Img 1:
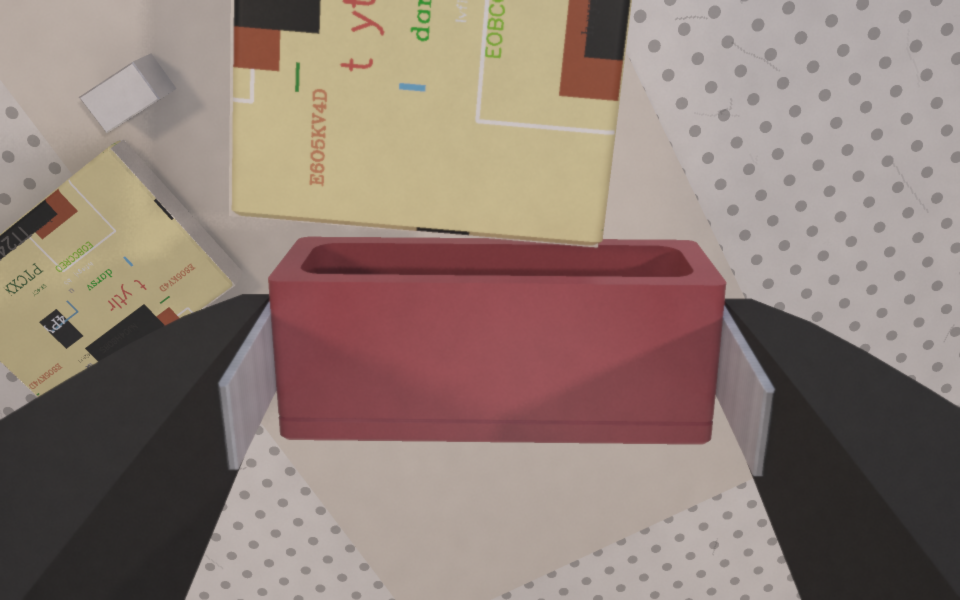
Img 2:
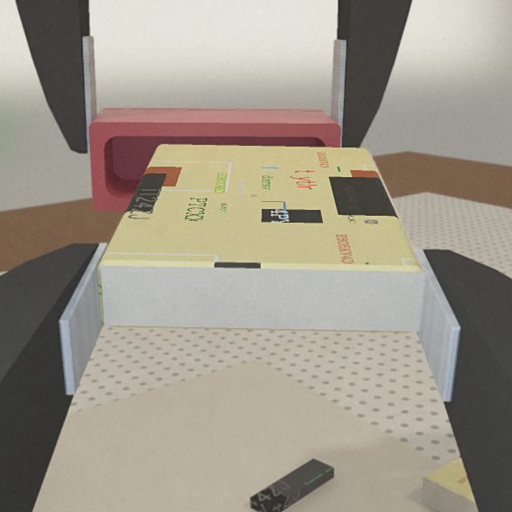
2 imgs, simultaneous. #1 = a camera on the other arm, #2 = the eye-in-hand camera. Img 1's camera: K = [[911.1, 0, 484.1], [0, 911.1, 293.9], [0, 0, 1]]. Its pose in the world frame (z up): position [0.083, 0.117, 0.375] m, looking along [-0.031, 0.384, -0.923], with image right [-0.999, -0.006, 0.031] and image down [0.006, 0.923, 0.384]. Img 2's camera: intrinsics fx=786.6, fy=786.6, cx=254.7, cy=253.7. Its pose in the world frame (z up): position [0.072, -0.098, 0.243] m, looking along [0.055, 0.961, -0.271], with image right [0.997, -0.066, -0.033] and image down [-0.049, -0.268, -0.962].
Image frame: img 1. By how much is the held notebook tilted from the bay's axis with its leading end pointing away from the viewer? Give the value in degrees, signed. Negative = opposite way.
-3
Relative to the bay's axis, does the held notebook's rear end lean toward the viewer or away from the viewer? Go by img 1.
away
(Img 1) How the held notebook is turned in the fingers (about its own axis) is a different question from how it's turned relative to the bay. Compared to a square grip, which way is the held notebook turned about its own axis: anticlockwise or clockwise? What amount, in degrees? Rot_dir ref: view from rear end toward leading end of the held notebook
0 deg
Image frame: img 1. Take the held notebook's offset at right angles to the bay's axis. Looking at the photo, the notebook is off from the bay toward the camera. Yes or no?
Yes
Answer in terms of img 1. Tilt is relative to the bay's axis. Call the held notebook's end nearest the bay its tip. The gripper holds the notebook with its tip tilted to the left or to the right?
The tip is tilted to the left.
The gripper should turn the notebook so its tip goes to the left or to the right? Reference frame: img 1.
So the tip goes to the right.
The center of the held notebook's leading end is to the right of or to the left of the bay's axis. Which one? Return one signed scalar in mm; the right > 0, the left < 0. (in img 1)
-15.9
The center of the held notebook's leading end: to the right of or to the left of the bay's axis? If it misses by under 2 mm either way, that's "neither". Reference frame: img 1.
left
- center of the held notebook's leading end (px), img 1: [419, 224]
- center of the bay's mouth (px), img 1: [496, 258]
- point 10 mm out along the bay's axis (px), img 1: [497, 212]
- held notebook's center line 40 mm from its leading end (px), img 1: [432, 21]
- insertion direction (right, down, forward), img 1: [0.00, 0.95, 0.33]
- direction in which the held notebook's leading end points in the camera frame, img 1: [-0.09, 0.96, 0.27]
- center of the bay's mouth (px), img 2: [216, 167]
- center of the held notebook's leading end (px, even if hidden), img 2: [262, 168]
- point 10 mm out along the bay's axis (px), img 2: [216, 174]
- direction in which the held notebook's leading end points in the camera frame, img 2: [0.01, -0.38, 0.92]
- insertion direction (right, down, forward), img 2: [-0.07, -0.33, 0.94]
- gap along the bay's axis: 7.6 mm
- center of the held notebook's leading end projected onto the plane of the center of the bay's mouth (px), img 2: [260, 164]
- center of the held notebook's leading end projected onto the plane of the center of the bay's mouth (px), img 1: [420, 260]
